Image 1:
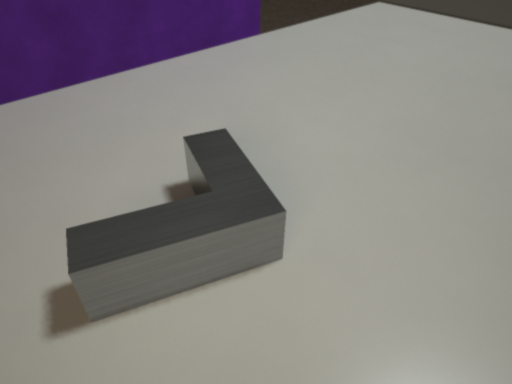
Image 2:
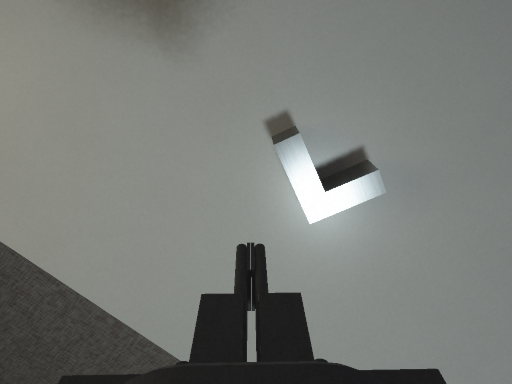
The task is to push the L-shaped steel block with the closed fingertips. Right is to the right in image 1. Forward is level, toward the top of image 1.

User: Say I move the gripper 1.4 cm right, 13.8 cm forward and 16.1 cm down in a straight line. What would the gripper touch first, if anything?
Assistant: Nothing
